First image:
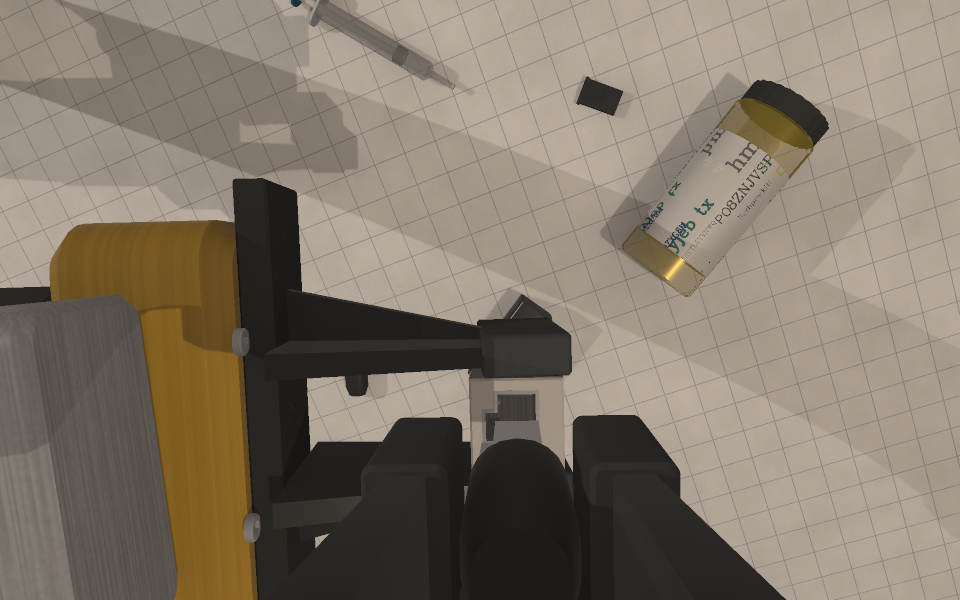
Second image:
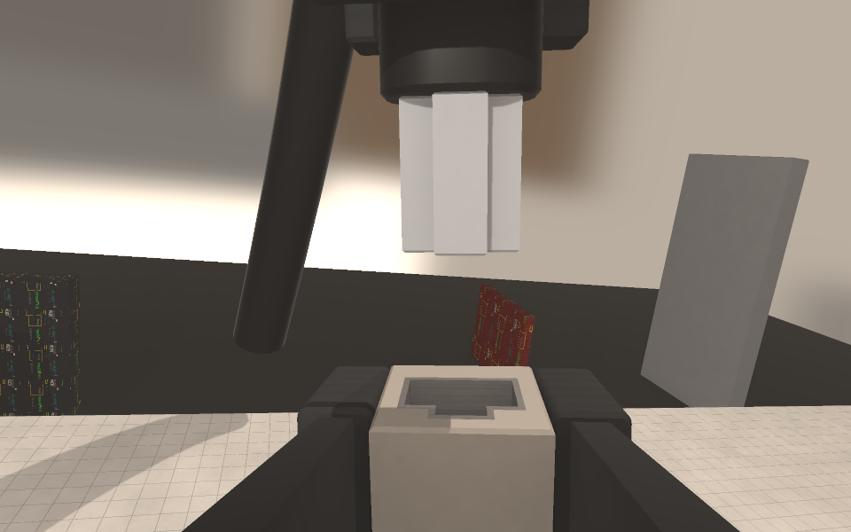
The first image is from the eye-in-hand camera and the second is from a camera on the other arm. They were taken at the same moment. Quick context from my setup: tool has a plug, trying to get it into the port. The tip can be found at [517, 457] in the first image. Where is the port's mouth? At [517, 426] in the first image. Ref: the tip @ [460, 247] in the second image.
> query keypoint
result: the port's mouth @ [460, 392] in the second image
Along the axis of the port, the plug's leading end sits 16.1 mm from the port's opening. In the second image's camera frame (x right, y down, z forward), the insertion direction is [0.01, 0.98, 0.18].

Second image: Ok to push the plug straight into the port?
Yes. It's lined up and straight, so push it straight in.
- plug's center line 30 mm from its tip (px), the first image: [520, 557]
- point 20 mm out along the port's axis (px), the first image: [517, 466]
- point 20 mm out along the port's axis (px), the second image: [460, 210]
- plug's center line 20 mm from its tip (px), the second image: [459, 46]
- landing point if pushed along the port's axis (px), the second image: [460, 392]
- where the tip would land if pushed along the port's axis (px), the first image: [517, 426]
